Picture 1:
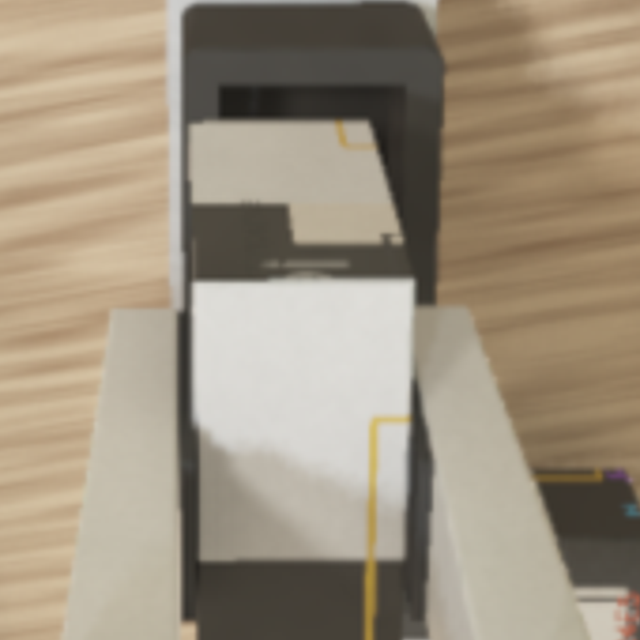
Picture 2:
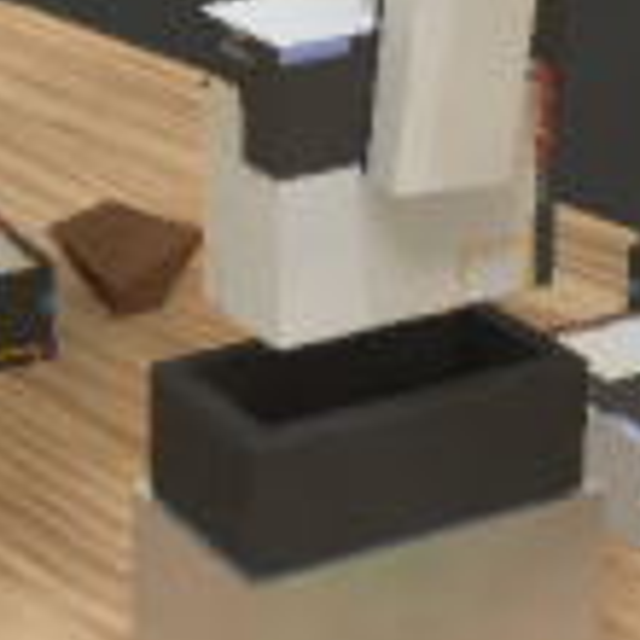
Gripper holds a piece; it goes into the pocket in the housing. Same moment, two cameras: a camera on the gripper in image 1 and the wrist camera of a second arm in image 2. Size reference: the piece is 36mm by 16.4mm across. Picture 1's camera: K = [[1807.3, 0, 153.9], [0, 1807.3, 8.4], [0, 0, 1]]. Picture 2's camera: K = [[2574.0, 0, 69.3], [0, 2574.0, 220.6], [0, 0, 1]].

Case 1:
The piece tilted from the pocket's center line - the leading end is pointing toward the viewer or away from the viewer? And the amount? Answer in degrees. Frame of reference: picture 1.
0 degrees
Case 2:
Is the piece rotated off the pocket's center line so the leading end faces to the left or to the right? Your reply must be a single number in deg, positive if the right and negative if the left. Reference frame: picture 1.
0
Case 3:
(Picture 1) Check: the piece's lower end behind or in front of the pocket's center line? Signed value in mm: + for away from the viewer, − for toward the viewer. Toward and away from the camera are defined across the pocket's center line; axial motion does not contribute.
-2
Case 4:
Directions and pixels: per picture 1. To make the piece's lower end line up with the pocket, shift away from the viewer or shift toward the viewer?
Away
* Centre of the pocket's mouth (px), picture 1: (310, 262)
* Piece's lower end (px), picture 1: (277, 299)
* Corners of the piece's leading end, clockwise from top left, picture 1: (190, 122), (367, 121), (359, 465), (192, 466)
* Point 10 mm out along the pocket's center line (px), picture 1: (317, 306)
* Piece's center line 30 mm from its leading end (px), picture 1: (297, 465)
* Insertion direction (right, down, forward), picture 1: [0.01, -0.29, 0.96]
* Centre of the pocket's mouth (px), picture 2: (367, 362)
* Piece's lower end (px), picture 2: (379, 292)
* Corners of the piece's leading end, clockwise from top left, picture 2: (204, 300), (470, 239), (553, 285), (278, 352)
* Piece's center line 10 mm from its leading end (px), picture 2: (380, 210)
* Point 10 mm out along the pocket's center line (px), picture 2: (368, 282)
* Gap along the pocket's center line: 10 mm
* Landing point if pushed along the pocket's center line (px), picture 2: (378, 376)
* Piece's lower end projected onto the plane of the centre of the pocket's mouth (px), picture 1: (272, 253)
